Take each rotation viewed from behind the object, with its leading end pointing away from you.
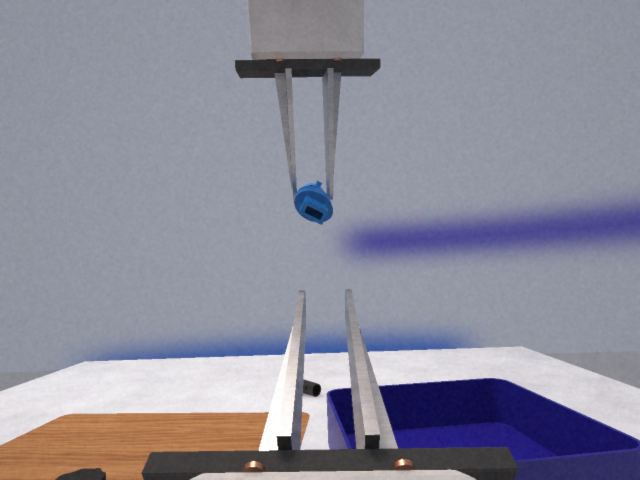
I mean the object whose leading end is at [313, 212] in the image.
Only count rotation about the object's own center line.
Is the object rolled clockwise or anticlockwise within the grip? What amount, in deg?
anticlockwise, 29°
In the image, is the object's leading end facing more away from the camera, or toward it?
toward
